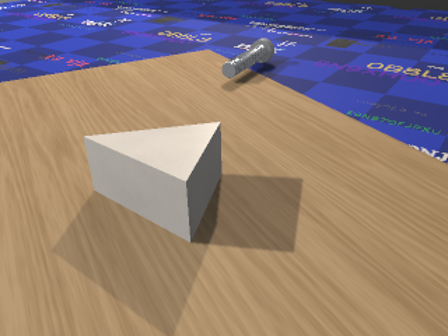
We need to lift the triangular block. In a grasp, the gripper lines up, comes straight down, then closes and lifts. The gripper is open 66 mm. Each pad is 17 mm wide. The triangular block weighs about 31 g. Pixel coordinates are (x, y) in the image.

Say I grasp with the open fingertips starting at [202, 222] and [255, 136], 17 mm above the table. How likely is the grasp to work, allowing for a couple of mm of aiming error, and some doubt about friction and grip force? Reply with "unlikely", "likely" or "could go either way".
could go either way
